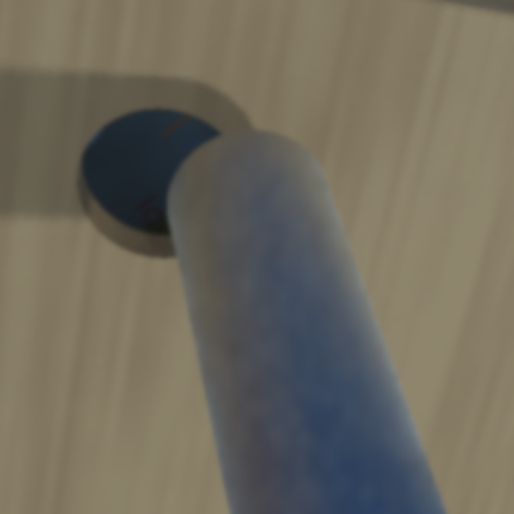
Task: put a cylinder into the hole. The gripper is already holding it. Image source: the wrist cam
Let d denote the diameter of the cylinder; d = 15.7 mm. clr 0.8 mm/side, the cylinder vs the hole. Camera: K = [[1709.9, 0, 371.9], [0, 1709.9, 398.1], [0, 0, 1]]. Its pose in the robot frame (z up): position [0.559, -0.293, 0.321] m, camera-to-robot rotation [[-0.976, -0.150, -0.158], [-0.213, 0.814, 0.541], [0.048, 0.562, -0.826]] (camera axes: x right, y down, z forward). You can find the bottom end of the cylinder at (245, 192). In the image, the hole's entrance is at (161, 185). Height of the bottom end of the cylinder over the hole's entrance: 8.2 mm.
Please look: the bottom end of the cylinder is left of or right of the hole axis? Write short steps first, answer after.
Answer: Tip at (245, 192), hole at (161, 185)
Gap along the axis ≈ 8.2 mm
Pushed straight in, it lands at (246, 155)
Its miss has a component of 82.8 px right
Scale that way ≈ 9.84 px/mm
Offset = 82.8 / 9.84 = 8.4 mm
Final answer: right
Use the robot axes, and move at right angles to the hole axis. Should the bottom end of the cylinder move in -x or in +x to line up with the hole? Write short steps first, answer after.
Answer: Move right ≈ -8.4 mm, along [-1.00, -0.09, 0.00]
Move away from the camera ≈ 4.3 mm, along [-0.09, 1.00, 0.00]
x: -8.4 × -1.0 + 4.3 × -0.09 = 8.0 mm
Final answer: +x
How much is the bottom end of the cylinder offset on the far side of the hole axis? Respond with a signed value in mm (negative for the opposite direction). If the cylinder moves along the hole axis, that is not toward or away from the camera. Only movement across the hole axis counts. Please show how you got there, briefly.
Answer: Tip at (245, 192), hole at (161, 185)
Gap along the axis ≈ 8.2 mm
Pushed straight in, it lands at (246, 155)
Its miss has a component of 37.7 px towards the camera
Scale that way ≈ 8.8 px/mm
Offset = 37.7 / 8.8 = 4.3 mm
Final answer: -4.3
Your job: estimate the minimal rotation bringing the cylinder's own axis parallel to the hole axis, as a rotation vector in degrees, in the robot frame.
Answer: [1, 9, 0]
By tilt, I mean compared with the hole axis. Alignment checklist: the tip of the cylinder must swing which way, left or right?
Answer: right
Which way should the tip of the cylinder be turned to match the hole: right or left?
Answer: Right
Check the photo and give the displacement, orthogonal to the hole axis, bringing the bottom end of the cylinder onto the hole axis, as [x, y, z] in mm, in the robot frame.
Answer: [8.0, 5.0, 0.0]
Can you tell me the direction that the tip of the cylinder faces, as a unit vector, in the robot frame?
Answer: [0.16, -0.01, -0.99]
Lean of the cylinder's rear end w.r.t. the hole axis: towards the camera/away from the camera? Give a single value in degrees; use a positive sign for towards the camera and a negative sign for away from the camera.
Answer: -2
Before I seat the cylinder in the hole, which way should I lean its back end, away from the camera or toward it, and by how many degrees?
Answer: Toward the camera, by 2 degrees.
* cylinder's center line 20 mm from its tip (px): (276, 303)
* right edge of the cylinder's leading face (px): (303, 193)
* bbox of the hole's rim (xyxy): [76, 108, 245, 258]
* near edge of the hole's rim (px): (165, 108)
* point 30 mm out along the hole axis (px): (142, 341)
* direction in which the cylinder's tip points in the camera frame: [-0.20, -0.59, 0.78]
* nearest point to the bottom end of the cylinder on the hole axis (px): (156, 223)
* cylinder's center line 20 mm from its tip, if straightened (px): (242, 297)
